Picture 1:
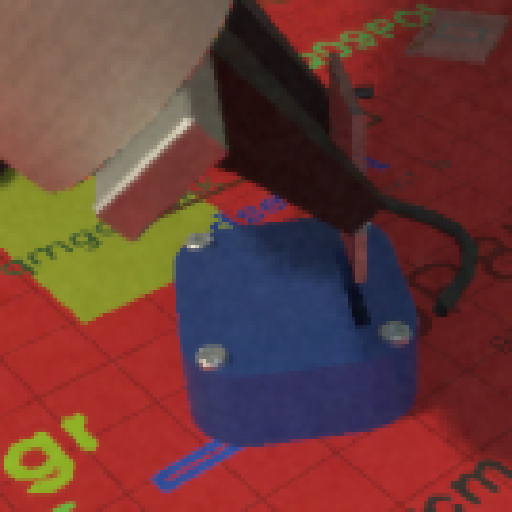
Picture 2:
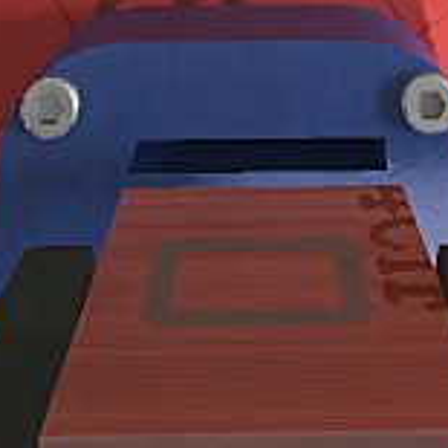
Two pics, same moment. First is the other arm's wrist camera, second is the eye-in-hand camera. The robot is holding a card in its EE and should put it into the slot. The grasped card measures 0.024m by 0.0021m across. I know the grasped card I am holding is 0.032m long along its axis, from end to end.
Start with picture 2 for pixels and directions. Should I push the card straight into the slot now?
Yes. It's lined up and straight, so push it straight in.

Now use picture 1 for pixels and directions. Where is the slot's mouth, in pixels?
(351, 285)

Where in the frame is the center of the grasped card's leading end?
(349, 245)

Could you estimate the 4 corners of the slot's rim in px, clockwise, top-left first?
(333, 250), (347, 248), (371, 324), (355, 327)

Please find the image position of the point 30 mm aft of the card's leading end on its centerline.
(344, 93)

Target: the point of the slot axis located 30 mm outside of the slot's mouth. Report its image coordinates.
(346, 143)

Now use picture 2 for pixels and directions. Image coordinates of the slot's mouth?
(257, 155)

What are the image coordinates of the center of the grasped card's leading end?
(263, 198)

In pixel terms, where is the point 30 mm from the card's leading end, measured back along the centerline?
(268, 432)

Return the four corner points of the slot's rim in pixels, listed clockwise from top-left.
(128, 140), (386, 137), (386, 170), (127, 174)

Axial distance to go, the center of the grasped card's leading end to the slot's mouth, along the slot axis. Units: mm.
9.5 mm

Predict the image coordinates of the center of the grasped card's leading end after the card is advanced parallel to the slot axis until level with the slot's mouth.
(261, 157)

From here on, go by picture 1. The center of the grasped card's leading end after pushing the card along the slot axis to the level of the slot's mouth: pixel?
(351, 287)
